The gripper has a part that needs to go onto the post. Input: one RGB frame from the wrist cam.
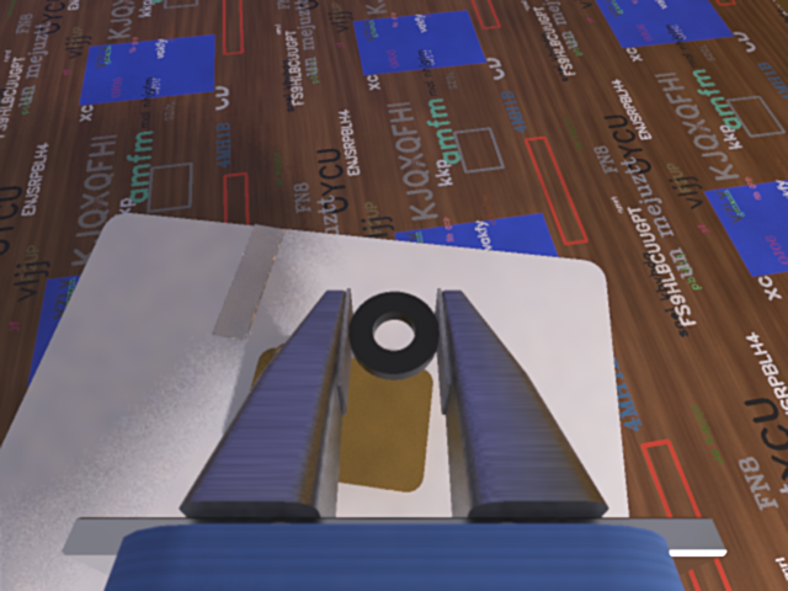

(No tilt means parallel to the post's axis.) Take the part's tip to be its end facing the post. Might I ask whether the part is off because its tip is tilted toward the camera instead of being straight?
Yes

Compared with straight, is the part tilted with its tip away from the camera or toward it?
It's tilted with its tip toward the camera.

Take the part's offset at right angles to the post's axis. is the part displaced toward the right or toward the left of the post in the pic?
toward the right
